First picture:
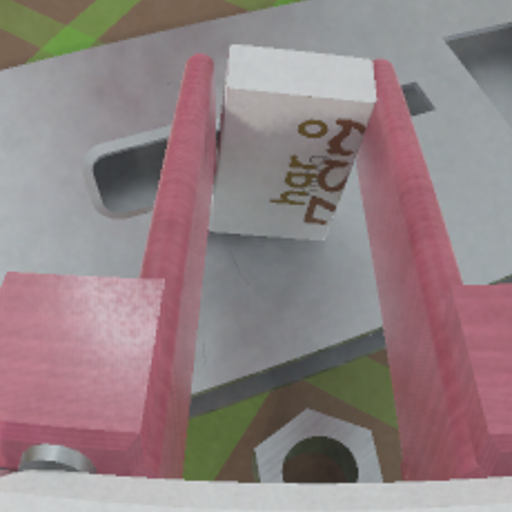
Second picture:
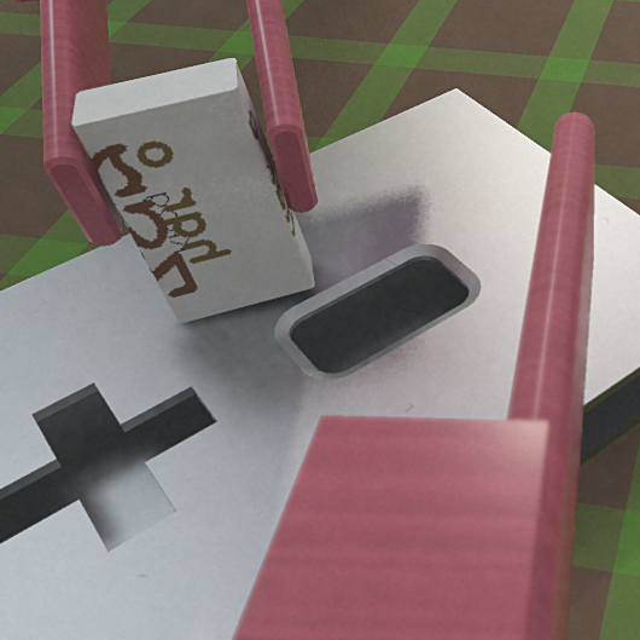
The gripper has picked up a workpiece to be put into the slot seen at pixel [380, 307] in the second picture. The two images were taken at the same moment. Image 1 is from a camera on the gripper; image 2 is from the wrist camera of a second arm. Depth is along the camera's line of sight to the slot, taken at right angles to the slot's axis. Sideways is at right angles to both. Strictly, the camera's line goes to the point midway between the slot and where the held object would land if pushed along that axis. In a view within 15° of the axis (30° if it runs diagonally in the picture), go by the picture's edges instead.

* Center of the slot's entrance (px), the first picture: (165, 165)
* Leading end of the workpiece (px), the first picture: (267, 215)
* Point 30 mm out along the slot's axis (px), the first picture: (159, 52)
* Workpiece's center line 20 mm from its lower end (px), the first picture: (284, 148)
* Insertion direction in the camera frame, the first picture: [-0.06, 0.62, 0.78]
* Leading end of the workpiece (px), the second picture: (246, 287)
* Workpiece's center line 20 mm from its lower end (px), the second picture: (202, 190)
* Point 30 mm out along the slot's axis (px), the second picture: (342, 152)
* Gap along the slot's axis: 1 mm
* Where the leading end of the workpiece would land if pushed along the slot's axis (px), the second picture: (247, 291)
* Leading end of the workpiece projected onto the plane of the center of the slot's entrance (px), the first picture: (267, 218)

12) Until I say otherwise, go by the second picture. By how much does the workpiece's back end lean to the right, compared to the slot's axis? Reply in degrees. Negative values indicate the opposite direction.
-3

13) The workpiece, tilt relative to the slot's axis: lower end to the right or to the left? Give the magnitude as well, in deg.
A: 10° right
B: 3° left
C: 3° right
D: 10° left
C

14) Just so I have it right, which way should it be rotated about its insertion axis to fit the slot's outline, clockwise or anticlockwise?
Anticlockwise

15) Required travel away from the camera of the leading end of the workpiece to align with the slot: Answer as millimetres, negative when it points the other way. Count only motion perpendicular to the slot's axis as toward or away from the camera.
-13

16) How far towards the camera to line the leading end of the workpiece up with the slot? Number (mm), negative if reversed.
13

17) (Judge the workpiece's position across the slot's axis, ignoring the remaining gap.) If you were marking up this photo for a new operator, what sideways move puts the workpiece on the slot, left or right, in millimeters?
Right, 19 mm

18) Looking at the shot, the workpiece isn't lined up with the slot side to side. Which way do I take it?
Right
